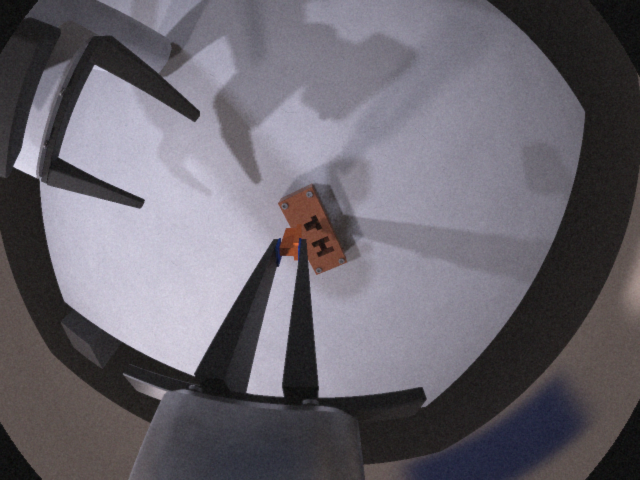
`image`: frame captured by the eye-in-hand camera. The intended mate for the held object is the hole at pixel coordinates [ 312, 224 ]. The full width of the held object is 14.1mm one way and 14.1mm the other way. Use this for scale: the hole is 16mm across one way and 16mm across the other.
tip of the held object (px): [293, 231]
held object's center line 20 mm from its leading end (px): [291, 239]
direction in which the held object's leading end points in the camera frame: [0.00, -0.38, 0.93]
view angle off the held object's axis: 21°
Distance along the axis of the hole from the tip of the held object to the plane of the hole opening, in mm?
Unclear at this size: roughly 23 to 48 mm. A closer look would settle it.
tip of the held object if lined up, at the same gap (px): [311, 235]
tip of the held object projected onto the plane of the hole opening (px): [296, 221]
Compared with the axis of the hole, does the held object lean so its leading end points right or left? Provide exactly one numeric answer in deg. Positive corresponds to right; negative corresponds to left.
0
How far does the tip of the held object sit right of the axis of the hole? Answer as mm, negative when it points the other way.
-17
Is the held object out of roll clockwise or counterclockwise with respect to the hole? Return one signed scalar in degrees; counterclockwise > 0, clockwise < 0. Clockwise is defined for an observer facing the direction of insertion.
-25
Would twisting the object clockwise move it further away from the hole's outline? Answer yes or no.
Yes
